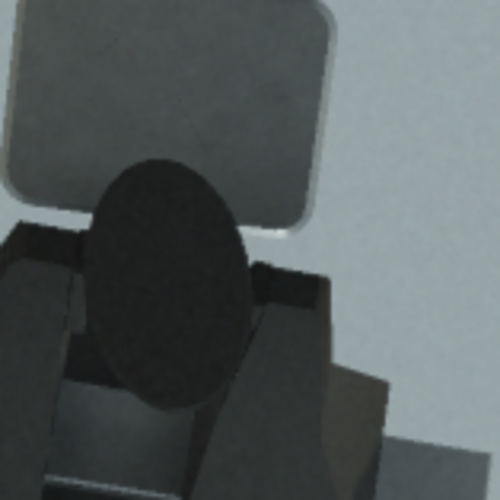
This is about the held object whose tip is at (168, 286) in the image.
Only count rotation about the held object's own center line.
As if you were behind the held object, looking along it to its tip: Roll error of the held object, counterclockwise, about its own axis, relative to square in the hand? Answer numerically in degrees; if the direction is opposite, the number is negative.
-17.7
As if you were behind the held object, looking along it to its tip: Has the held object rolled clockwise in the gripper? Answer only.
yes
